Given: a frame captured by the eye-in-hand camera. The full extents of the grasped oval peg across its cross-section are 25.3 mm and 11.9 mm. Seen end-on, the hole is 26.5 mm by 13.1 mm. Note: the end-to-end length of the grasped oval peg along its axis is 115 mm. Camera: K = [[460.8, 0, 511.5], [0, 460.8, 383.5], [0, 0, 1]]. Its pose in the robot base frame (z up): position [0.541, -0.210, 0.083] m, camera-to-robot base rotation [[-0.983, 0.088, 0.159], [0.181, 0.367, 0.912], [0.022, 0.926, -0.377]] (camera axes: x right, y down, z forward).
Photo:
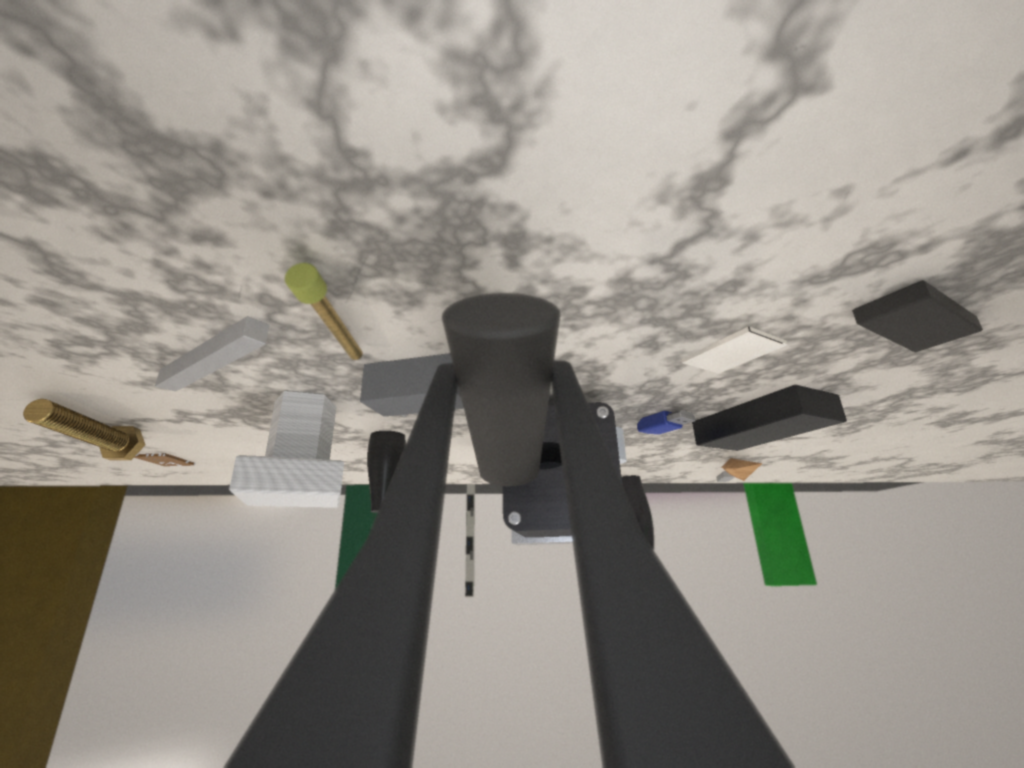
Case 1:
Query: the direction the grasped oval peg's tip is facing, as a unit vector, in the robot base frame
[0.17, 0.98, 0.10]
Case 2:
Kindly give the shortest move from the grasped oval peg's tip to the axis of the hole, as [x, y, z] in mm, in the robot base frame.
[-14.0, 0.6, -10.7]
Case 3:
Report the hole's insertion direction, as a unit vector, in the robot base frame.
[0.04, 1.00, 0.00]
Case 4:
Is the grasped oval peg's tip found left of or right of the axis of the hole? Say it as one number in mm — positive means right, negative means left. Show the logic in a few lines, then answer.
Tip at [509, 473], hole at [543, 455]
Gap along the axis ≈ 15.9 mm
Pushed straight in, it lands at [514, 479]
Its miss has a component of 29.6 px left
Scale that way ≈ 2.14 px/mm
Offset = 29.6 / 2.14 = 13.8 mm
Final answer: -13.8
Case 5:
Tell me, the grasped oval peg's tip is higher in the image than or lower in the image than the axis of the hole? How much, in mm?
lower, 11.0 mm
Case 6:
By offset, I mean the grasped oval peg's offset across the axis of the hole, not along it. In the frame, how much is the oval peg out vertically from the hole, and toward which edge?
11.0 mm, toward the bottom edge
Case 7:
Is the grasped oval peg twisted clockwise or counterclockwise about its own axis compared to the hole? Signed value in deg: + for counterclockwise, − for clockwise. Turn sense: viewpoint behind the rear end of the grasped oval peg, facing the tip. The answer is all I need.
0
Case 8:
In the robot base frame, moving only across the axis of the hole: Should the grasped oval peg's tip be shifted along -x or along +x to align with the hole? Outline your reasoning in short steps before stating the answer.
Move right ≈ 13.8 mm, along [-1.00, 0.04, 0.02]
Move down in the image ≈ -11.0 mm, along [0.02, 0.00, 1.00]
x: 13.8 × -1.0 + -11.0 × 0.02 = -14.0 mm
Final answer: -x
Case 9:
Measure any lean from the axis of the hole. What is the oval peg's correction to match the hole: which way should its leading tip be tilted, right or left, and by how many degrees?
Right, 7 degrees
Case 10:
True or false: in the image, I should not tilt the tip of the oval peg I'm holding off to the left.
True
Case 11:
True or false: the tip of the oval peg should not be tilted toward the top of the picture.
False
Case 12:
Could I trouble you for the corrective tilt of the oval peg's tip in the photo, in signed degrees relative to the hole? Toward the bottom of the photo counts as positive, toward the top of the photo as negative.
-6°
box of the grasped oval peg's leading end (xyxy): [482, 462, 535, 484]
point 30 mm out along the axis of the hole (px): [537, 438]
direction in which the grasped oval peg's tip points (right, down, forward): [0.01, 0.47, 0.88]
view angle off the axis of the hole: 14°
